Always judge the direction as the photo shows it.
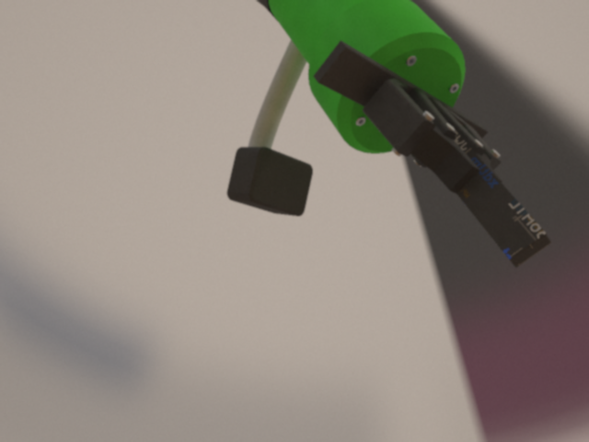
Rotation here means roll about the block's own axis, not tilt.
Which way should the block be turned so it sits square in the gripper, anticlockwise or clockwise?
Anticlockwise
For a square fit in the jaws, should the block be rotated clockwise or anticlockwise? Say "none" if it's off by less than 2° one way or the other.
Anticlockwise
